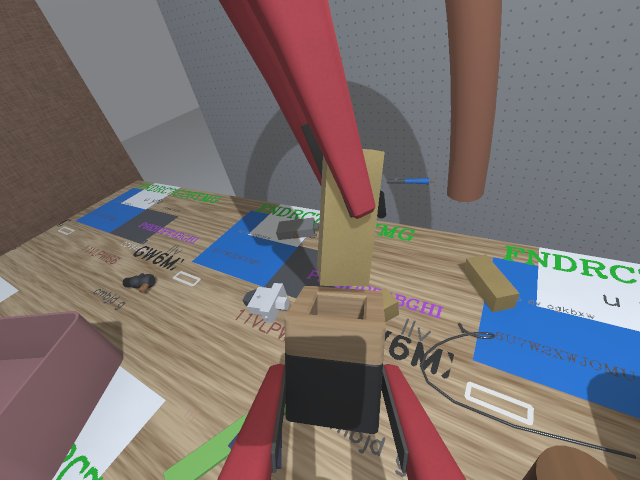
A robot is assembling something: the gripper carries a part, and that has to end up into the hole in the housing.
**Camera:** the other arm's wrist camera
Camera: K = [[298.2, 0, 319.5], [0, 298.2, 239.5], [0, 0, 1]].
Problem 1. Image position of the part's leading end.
(341, 275)

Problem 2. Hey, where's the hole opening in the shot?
(338, 304)

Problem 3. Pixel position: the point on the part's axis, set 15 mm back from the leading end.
(343, 243)

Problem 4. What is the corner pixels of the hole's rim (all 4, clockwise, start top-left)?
(317, 292), (364, 296), (363, 318), (308, 313)

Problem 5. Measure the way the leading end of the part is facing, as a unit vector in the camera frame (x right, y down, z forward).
[-0.05, 0.94, 0.32]

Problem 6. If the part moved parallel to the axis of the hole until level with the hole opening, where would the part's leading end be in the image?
(340, 291)

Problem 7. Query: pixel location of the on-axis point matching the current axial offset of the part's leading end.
(339, 286)

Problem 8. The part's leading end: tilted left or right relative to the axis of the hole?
left

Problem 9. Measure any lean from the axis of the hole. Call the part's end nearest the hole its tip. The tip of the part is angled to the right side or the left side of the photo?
It is angled to the left side.

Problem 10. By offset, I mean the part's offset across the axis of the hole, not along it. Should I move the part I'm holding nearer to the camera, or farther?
I should move it nearer.

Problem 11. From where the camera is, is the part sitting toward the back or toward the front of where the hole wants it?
back

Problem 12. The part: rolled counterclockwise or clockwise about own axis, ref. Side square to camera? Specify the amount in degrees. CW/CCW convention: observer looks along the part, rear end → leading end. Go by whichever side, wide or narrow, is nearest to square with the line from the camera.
9.8° counterclockwise

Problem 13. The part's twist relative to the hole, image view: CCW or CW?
CCW

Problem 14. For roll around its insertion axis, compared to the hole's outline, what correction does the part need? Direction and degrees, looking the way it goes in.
Clockwise 13.7°

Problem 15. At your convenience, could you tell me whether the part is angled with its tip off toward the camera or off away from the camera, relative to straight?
Away

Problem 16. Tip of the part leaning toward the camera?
No

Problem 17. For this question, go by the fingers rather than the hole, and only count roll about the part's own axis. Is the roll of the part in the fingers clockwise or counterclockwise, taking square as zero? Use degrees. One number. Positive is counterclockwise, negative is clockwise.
-8.0
